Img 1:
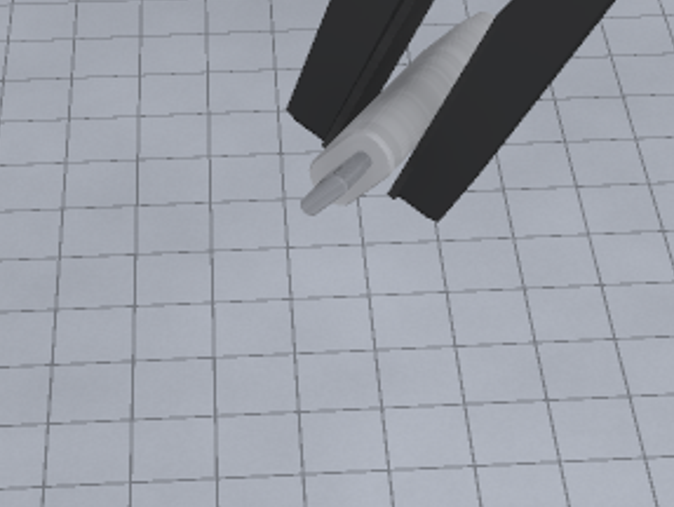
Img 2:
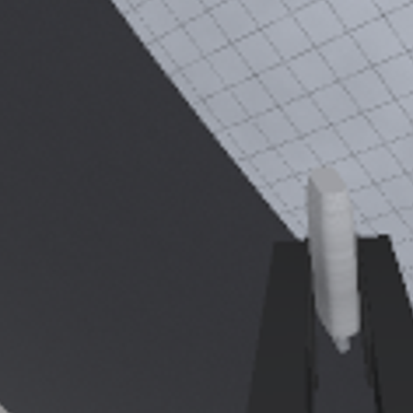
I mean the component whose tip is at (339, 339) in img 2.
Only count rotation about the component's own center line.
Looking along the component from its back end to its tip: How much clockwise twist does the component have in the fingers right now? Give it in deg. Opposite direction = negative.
-18
